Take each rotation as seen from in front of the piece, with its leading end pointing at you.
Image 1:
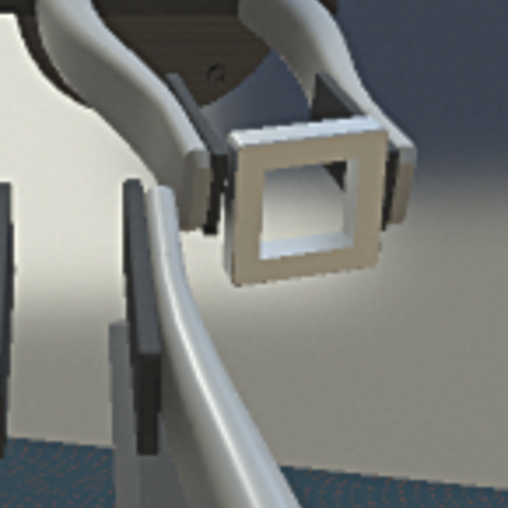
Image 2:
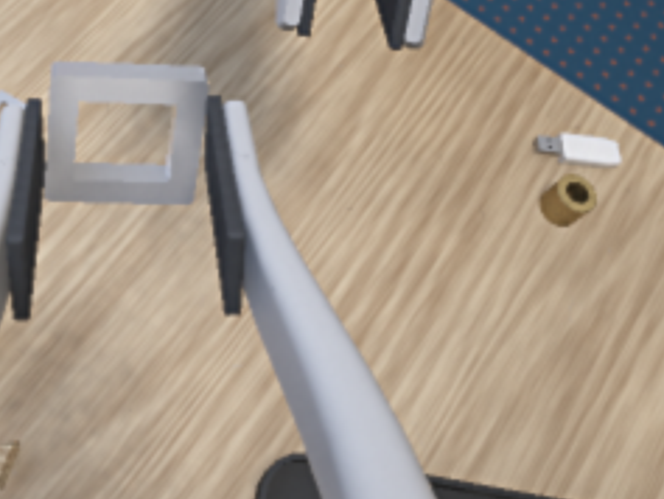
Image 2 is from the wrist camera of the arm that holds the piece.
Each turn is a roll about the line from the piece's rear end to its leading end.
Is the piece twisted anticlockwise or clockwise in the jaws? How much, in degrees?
5° anticlockwise

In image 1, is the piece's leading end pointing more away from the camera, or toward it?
toward
